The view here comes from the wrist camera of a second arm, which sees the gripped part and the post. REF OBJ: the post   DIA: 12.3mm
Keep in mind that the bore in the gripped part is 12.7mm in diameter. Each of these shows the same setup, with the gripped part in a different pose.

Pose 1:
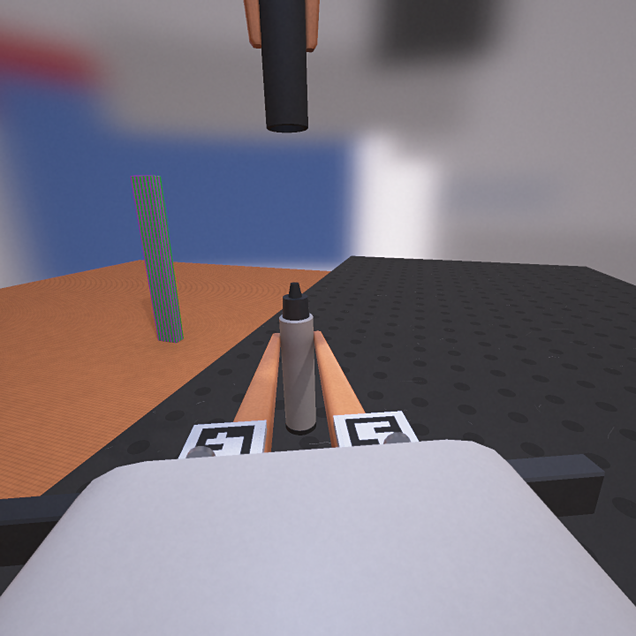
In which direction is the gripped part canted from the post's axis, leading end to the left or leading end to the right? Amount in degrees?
0°
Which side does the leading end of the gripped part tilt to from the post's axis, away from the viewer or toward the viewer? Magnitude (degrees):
0°
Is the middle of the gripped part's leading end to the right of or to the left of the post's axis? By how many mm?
0.0 mm
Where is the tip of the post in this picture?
(294, 283)
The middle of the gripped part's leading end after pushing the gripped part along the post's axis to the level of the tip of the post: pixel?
(294, 283)

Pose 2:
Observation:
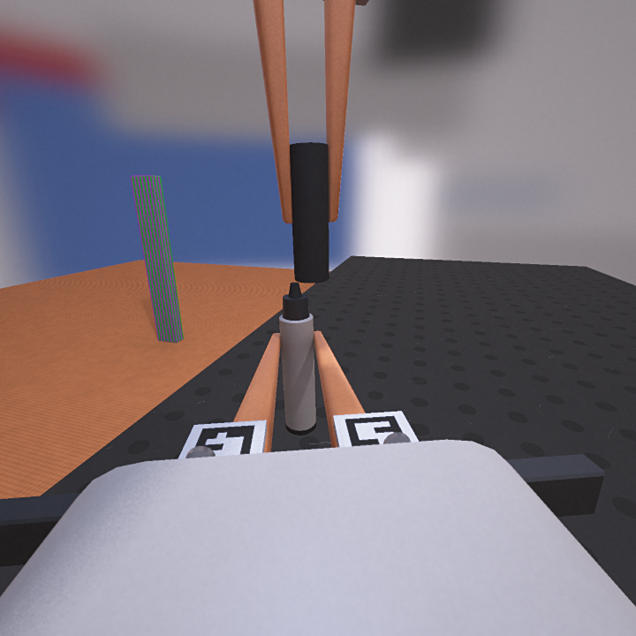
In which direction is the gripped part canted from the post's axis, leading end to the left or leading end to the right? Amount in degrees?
0°
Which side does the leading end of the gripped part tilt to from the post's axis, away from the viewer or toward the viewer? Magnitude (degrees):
0°
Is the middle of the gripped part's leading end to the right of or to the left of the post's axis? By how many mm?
7.7 mm right
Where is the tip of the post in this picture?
(294, 283)
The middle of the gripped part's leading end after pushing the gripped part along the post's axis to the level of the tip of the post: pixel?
(311, 279)

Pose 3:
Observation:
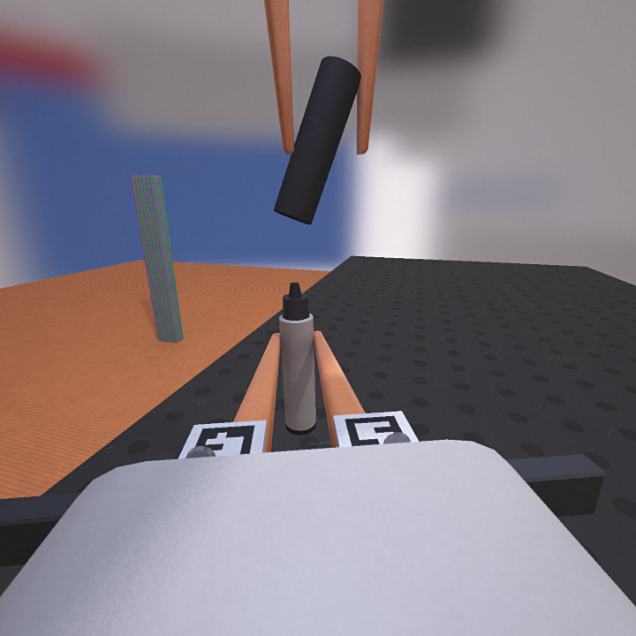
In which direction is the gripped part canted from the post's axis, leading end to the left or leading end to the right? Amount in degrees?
22° left
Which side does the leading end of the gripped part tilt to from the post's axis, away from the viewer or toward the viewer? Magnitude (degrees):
7° toward
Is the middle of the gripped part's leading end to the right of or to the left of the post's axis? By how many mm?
0.3 mm right
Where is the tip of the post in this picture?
(294, 283)
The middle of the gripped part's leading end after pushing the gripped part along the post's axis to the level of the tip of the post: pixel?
(295, 286)

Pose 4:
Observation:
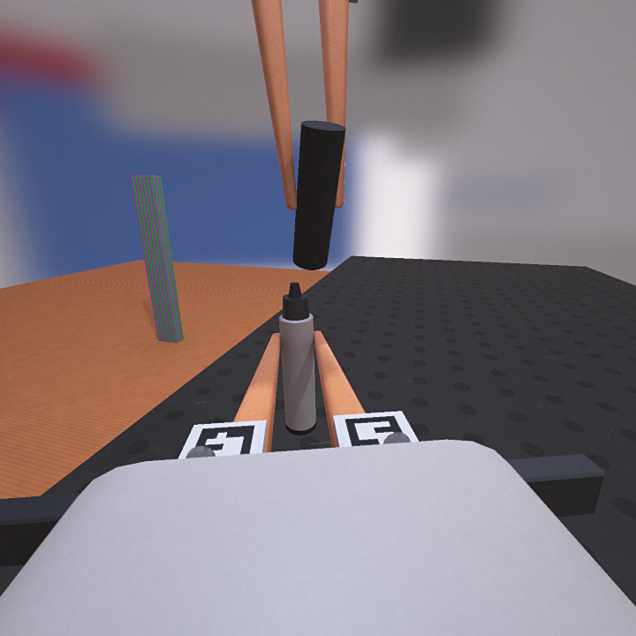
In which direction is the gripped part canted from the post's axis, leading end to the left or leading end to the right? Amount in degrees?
6° left
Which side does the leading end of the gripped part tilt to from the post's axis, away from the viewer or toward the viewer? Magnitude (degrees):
21° away
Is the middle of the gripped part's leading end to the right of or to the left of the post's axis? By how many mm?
7.2 mm right
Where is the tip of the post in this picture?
(294, 283)
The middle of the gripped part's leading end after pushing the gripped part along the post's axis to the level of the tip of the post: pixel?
(310, 278)

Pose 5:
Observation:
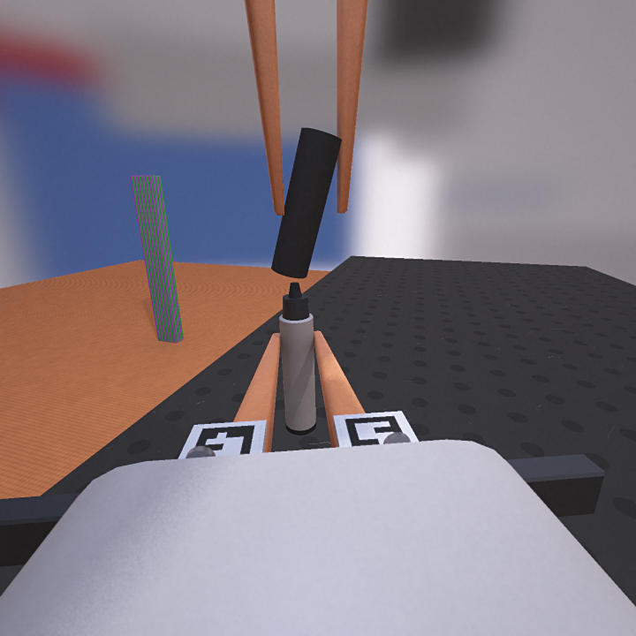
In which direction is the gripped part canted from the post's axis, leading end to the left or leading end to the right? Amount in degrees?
16° left
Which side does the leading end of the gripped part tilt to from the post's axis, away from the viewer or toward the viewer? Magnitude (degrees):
2° away
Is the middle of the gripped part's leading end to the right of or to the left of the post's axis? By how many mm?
2.2 mm left
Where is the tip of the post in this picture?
(294, 283)
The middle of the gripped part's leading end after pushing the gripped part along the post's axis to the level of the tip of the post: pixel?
(289, 283)

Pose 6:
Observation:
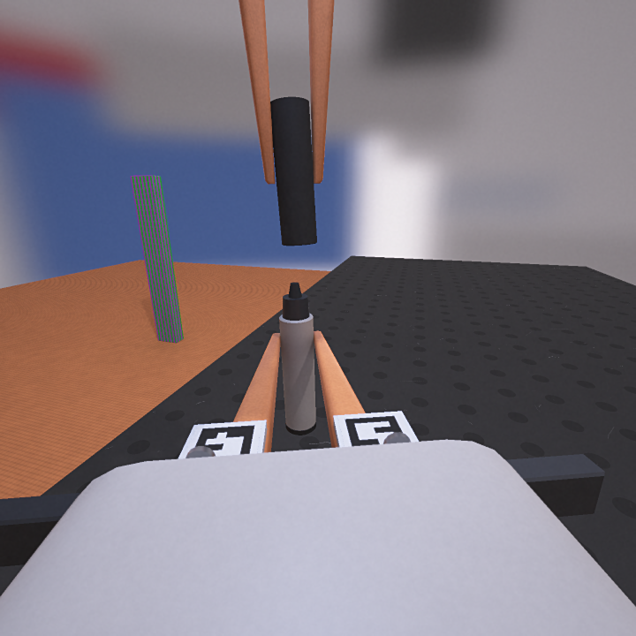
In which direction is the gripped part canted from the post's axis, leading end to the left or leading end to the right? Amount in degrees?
2° right
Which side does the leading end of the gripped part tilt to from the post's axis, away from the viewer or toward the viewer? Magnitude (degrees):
2° toward
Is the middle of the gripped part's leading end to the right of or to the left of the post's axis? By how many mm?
3.0 mm right
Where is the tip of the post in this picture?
(294, 283)
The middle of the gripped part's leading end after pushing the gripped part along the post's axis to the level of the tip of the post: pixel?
(301, 278)

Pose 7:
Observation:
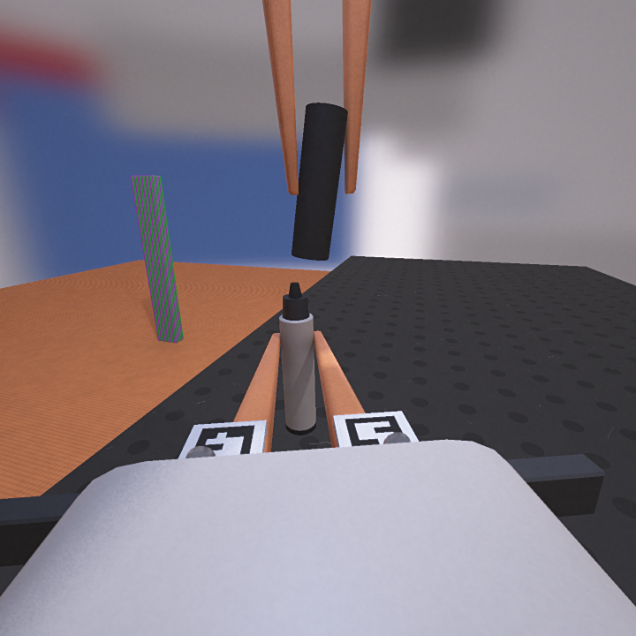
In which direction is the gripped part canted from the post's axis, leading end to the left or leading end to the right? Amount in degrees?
8° left
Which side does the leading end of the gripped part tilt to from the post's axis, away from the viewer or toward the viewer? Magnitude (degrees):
2° toward
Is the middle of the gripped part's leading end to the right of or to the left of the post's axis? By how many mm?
6.9 mm right
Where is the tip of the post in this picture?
(294, 283)
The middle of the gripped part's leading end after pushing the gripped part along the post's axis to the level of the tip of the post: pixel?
(310, 284)

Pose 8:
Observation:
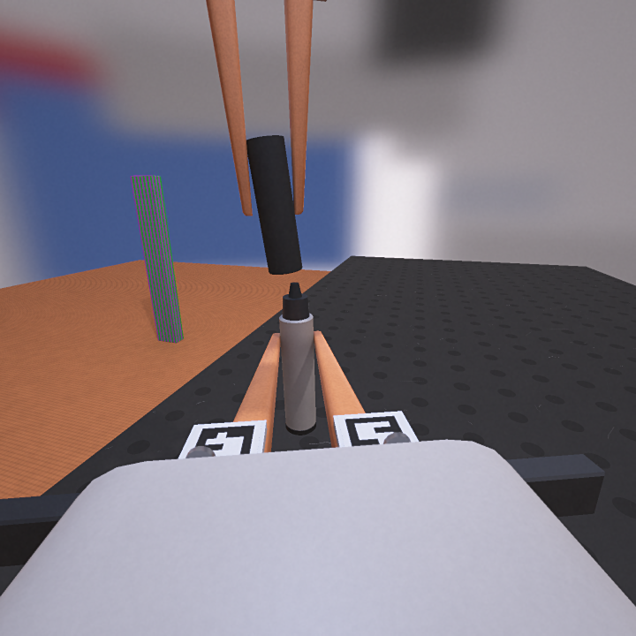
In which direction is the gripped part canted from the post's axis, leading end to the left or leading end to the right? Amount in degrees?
6° right
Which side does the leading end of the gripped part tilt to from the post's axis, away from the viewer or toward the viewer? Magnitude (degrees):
1° away
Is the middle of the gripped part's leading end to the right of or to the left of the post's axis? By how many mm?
3.6 mm left
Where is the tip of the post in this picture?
(294, 283)
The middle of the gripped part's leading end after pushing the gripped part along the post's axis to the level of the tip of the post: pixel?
(286, 277)
